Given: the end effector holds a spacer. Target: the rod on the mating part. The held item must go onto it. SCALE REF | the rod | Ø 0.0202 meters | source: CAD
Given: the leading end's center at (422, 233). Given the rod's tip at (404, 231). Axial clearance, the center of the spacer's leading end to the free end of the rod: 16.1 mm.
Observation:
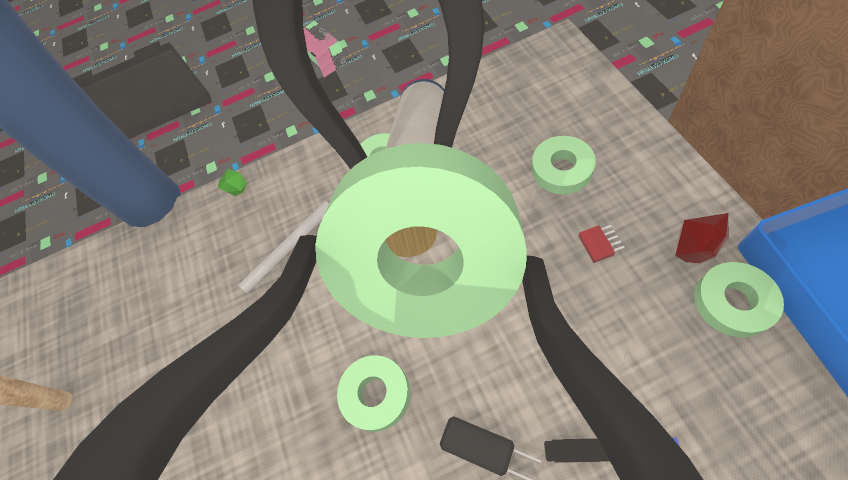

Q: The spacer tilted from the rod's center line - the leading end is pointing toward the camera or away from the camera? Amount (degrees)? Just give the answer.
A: 0°
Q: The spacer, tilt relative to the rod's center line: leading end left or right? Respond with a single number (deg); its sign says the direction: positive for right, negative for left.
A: 0
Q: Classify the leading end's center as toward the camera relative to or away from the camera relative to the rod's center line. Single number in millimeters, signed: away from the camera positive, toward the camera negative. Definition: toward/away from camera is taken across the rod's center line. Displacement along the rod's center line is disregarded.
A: -10.6
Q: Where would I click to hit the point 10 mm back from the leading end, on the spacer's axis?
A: (420, 254)
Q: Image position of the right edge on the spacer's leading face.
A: (517, 244)
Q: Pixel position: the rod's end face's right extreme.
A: (436, 235)
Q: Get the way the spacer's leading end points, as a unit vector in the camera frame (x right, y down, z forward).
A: [0.05, -0.56, 0.83]
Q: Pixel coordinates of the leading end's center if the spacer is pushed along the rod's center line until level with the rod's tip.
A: (425, 204)
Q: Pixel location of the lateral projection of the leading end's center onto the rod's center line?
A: (400, 261)
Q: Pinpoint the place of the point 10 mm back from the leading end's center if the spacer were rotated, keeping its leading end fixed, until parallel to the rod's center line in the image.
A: (420, 254)
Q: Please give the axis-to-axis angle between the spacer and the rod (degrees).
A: 0°
